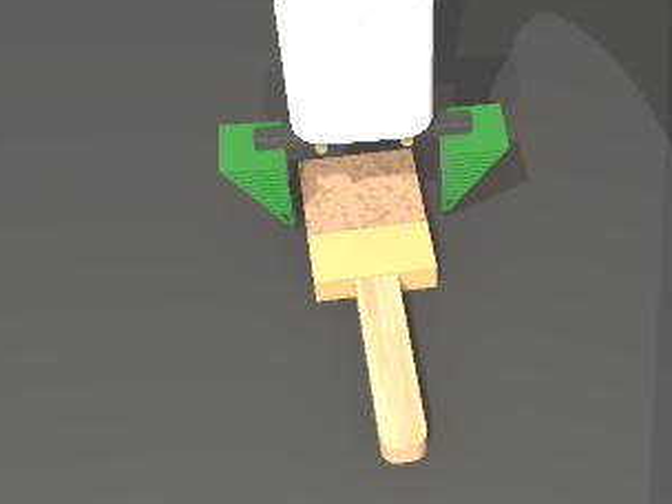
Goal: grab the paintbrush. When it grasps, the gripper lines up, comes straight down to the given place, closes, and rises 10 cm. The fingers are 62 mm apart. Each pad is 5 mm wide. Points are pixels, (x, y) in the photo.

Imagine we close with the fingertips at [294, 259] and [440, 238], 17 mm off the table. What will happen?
The fingers miss it, and close on air.
